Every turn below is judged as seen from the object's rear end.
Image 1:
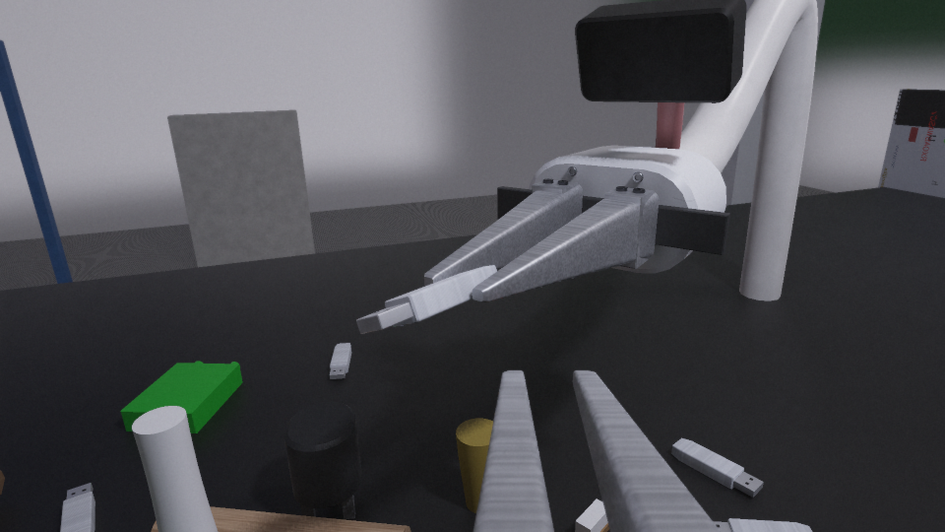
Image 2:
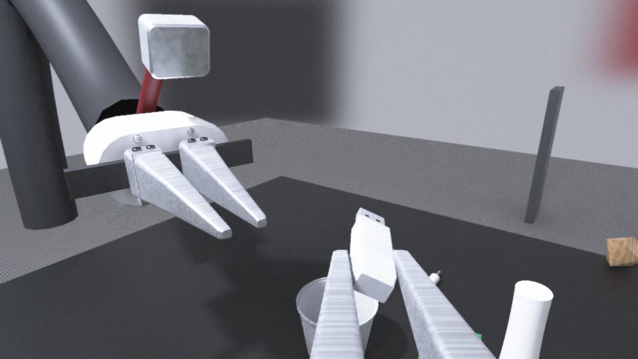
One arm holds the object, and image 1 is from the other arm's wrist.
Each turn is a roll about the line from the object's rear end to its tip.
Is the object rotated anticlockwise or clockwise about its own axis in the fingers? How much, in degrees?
Clockwise, 24.1 degrees

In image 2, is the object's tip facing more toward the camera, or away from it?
Away
